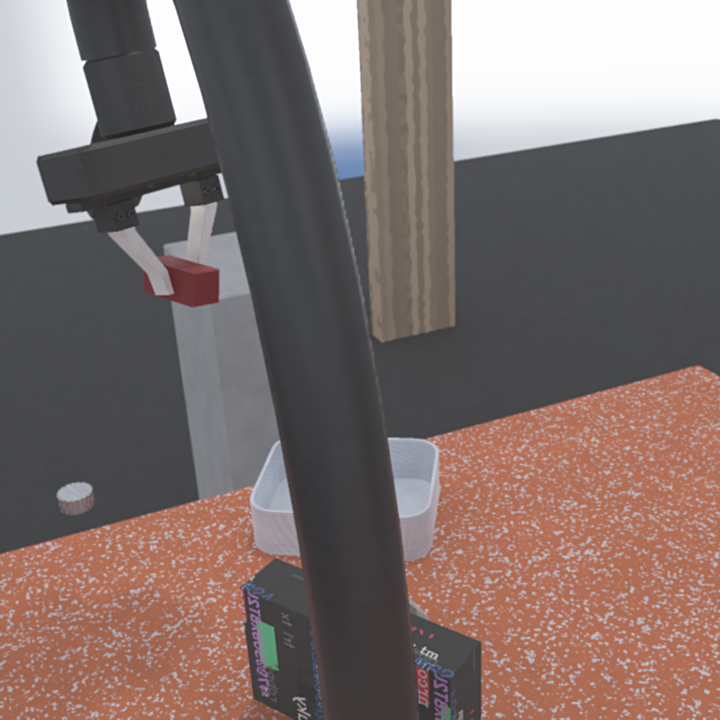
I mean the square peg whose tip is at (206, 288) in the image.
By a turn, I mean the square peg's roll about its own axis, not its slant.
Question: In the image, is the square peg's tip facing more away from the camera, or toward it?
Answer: Toward
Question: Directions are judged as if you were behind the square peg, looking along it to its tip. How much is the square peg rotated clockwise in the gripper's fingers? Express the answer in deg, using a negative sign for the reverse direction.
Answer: -10
